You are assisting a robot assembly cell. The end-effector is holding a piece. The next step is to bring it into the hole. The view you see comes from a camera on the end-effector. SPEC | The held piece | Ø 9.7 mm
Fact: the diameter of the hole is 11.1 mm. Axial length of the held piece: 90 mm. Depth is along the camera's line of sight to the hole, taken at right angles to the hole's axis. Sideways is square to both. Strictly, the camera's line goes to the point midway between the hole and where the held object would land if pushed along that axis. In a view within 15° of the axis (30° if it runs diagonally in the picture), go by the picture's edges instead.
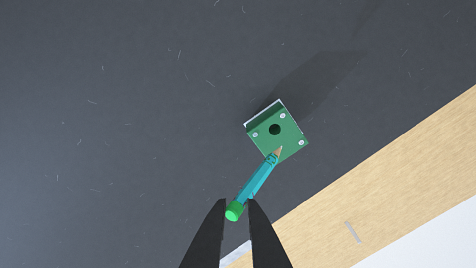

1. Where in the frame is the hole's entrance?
(274, 129)
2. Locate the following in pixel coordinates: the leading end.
(281, 146)
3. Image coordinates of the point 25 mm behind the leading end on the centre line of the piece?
(270, 160)
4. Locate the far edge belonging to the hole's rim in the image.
(277, 134)
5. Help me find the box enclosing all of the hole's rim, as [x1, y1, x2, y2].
[268, 123, 280, 135]
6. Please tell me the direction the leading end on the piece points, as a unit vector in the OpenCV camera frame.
[0.47, -0.42, 0.77]
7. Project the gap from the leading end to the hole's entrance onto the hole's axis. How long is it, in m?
Hard to tell at this size: probably 0.0030 to 0.0270 m. A closer look would settle it.
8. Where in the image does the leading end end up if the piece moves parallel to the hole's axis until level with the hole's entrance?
(279, 141)
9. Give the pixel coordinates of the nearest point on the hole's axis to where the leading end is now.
(276, 133)
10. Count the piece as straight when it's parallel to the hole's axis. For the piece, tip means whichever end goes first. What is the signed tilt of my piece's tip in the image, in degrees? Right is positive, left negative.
30°
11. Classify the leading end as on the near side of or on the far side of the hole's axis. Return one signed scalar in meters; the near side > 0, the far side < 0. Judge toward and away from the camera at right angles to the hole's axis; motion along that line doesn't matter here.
-0.0122
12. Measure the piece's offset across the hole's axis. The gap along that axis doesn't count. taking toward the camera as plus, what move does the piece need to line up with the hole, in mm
+12.2 mm
